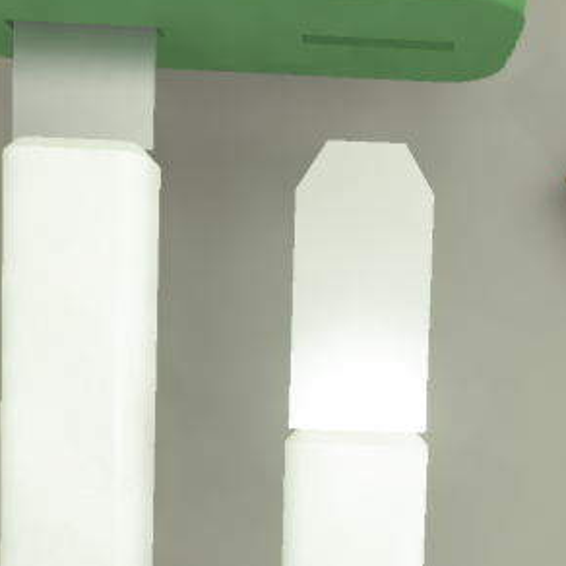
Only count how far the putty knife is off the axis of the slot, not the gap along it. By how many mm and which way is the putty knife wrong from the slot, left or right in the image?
2 mm left
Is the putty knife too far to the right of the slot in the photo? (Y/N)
N
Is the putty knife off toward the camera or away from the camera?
toward the camera
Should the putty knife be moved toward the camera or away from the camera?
away from the camera
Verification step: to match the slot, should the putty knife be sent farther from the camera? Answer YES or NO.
YES
